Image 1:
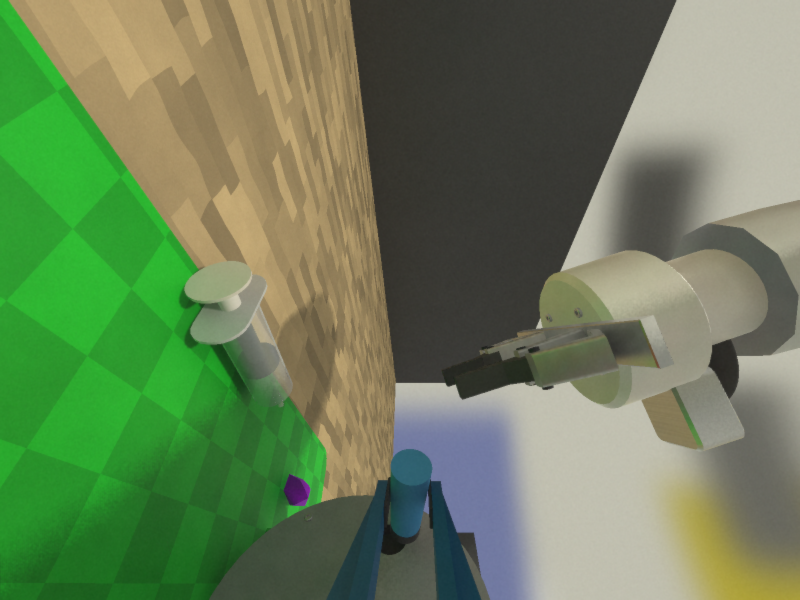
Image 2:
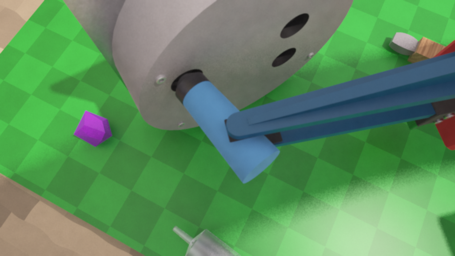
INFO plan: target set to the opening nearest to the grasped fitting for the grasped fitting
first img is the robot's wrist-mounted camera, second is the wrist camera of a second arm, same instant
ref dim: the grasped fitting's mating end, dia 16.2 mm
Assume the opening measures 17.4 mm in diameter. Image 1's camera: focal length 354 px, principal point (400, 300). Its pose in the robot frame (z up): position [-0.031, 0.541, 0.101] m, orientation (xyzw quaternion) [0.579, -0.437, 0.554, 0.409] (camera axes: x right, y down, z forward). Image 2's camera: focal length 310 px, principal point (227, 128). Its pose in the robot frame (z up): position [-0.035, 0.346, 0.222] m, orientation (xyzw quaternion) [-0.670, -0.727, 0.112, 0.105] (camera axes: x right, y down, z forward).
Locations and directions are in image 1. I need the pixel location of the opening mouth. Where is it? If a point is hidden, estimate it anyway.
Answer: (390, 538)

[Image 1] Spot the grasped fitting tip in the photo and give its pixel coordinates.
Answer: (404, 532)

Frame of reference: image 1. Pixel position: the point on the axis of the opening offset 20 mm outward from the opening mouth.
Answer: (389, 510)

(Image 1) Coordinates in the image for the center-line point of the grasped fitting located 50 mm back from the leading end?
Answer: (410, 471)

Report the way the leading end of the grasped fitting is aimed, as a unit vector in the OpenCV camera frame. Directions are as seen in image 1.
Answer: [-0.06, 0.89, 0.46]

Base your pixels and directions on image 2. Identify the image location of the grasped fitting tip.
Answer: (184, 79)

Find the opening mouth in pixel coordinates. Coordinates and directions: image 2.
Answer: (187, 80)

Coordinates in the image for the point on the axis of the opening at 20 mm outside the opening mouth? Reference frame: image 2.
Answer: (206, 114)

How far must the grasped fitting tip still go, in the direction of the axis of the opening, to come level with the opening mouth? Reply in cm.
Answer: 0.3 cm

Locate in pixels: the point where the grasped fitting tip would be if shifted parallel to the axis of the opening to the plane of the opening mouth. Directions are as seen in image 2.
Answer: (182, 75)

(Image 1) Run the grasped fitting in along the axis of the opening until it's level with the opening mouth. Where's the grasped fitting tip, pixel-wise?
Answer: (404, 536)

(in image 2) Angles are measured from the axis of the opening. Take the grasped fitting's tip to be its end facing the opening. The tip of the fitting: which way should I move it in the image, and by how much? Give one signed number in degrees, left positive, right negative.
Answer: -10°

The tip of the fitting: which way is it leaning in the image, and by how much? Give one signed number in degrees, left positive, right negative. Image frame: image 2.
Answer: 10°

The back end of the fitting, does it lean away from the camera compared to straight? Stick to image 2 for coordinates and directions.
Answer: No

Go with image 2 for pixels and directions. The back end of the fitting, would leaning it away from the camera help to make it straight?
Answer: Yes

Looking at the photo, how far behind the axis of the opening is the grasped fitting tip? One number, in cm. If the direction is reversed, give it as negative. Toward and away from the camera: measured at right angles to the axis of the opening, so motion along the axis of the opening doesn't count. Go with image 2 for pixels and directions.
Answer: -0.8

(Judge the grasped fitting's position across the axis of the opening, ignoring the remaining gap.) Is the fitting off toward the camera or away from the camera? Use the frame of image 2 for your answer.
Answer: toward the camera

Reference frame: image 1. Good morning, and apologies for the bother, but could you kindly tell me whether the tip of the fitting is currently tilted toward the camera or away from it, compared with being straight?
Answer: Away

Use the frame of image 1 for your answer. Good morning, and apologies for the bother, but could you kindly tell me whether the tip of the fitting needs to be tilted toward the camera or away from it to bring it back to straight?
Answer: Toward

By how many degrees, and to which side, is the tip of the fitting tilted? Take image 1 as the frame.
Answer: 4° to the left

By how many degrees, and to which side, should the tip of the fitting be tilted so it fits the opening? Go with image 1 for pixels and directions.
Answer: 4° to the right
